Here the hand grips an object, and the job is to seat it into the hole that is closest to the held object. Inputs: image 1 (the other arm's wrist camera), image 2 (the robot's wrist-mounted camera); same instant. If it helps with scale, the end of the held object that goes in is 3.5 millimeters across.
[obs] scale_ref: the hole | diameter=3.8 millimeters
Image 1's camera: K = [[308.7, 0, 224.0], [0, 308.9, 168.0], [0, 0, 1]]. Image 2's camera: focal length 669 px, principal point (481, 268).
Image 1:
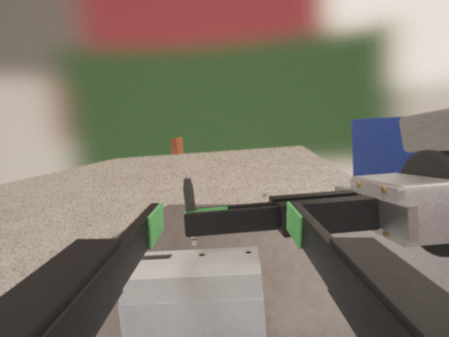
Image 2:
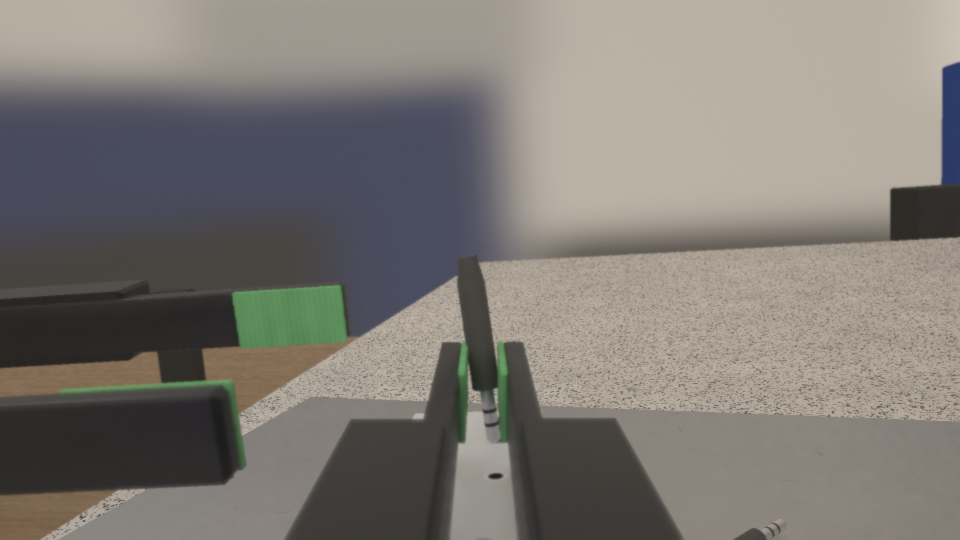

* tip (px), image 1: (194, 245)
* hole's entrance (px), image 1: (202, 254)
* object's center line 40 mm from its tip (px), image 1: (188, 189)
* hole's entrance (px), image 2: (495, 476)
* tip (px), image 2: (493, 440)
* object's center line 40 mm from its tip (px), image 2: (471, 284)
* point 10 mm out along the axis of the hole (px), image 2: (492, 437)
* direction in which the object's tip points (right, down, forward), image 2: [0.14, 0.98, 0.11]
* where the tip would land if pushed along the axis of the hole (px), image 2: (496, 468)
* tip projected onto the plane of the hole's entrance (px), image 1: (195, 255)
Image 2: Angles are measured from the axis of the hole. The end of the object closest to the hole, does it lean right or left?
It leans right.
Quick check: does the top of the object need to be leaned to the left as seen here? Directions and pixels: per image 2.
No.
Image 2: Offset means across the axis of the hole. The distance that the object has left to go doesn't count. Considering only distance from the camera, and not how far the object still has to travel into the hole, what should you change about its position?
Move it closer to the camera
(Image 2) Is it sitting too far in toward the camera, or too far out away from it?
Too far out away from it
